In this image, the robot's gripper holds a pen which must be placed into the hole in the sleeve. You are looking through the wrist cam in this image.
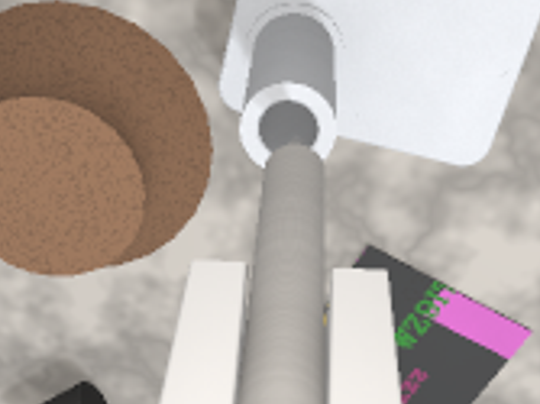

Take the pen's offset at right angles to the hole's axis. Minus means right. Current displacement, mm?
-1.7 mm
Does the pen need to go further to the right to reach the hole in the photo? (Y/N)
N
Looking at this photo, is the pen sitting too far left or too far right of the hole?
It's sitting too far right.
